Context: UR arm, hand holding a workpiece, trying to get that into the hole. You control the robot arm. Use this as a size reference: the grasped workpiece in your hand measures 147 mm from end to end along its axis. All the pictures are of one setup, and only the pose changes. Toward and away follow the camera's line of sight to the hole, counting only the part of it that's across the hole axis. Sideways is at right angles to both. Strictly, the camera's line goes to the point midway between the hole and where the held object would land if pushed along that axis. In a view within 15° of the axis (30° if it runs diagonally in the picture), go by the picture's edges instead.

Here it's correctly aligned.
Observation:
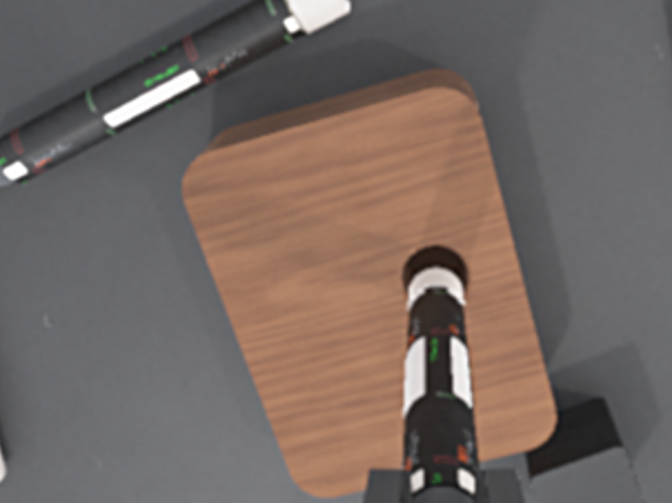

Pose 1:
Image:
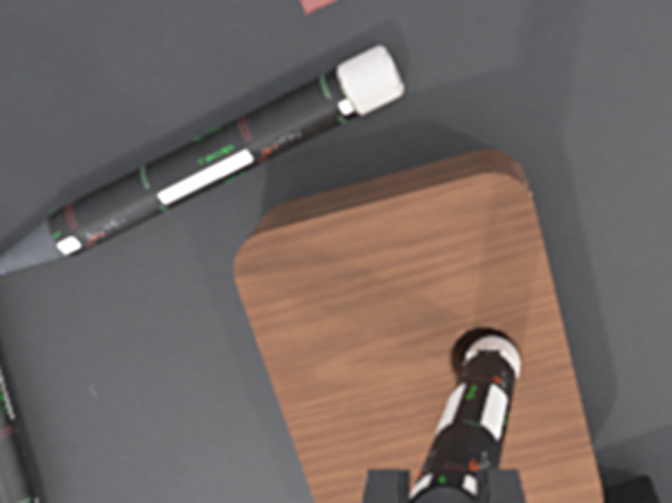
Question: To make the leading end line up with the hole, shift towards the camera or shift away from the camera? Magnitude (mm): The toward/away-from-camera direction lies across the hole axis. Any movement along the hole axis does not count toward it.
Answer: Away, 0.6 mm
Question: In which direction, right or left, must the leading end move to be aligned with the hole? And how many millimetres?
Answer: Left, 2.6 mm
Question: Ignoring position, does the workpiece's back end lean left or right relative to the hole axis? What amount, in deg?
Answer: Left, 5°
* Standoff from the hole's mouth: 3.9 mm

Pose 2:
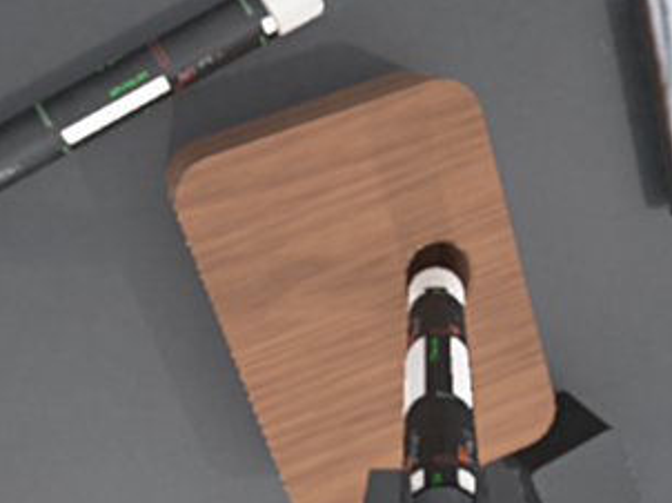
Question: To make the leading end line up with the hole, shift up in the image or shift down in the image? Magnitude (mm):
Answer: Up, 3.1 mm
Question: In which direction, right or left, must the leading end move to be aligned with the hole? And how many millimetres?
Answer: Right, 3.1 mm
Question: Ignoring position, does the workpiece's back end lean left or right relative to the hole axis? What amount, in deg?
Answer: Left, 18°
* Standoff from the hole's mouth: 6.1 mm

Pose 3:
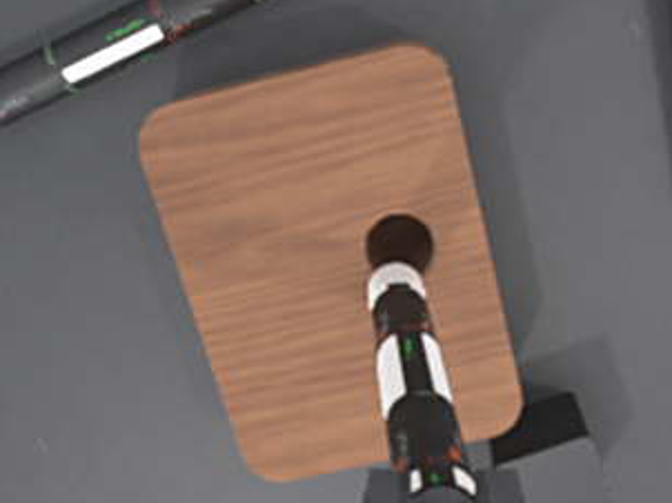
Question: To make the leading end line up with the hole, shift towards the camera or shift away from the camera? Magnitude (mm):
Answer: Towards, 10.1 mm
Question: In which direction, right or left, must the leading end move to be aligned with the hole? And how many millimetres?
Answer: Right, 0.1 mm
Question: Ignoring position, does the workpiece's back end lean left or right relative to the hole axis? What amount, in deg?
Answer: Right, 6°
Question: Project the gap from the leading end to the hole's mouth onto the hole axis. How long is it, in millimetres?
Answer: Can't tell exactly when looking along the axis: roughly 0 to 18 mm. A side view would help.

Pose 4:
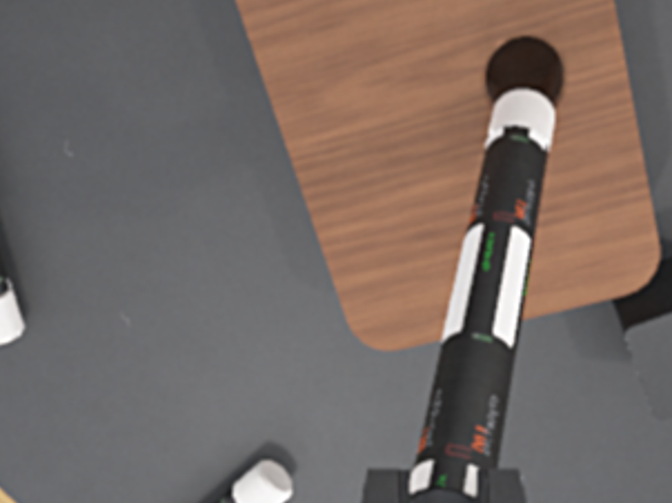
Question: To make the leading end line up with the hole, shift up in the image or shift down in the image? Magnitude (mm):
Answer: Up, 7.9 mm
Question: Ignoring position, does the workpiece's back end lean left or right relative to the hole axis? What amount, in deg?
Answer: Left, 9°
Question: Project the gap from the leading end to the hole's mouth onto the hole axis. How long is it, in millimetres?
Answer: Can't tell exactly when looking along the axis: roughly 0 to 15 mm. A side view would help.

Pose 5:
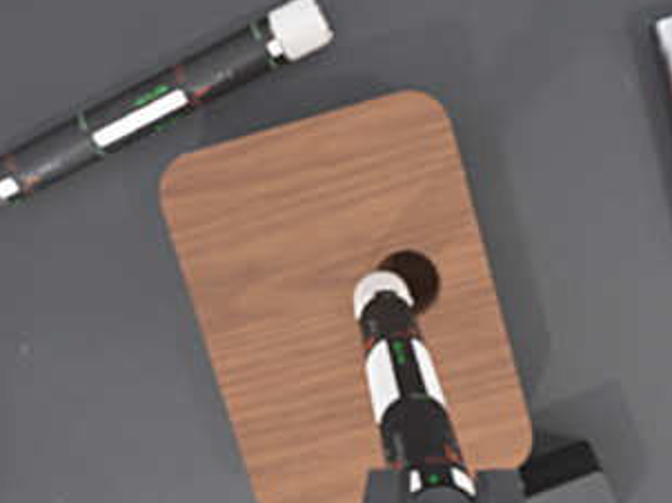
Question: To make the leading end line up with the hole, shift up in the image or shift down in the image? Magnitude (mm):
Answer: Up, 2.2 mm
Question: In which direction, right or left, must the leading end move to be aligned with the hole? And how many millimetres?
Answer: Right, 6.5 mm
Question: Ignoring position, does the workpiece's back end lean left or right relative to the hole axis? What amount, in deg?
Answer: Right, 9°
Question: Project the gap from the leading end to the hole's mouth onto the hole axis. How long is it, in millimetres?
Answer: Can't tell exactly when looking along the axis: roughly 0 to 25 mm. A side view would help.

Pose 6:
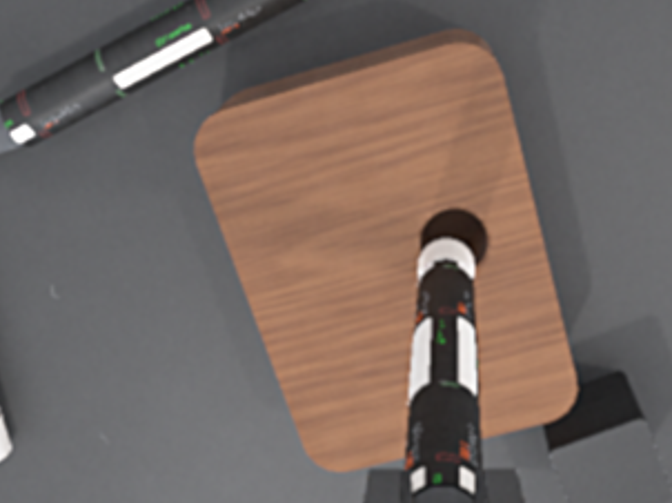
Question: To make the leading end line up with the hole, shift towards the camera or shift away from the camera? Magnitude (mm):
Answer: Towards, 2.9 mm
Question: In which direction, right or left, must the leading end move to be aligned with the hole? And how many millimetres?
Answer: Right, 2.7 mm
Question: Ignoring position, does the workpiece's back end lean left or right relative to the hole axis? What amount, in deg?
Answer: Left, 2°
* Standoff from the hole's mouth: 9.0 mm

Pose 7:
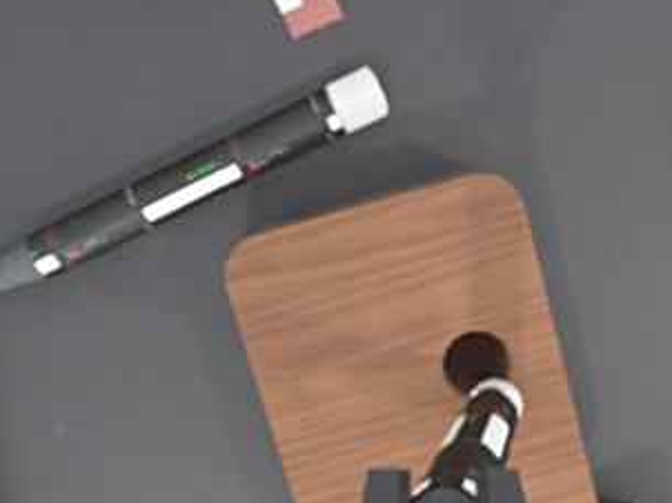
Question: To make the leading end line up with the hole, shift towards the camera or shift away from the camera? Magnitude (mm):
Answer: Towards, 12.3 mm
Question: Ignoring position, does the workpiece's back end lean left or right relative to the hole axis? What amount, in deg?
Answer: Left, 9°
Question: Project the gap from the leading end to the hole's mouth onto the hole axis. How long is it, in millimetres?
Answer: Can't tell exactly when looking along the axis: roughly 0 to 17 mm. A side view would help.
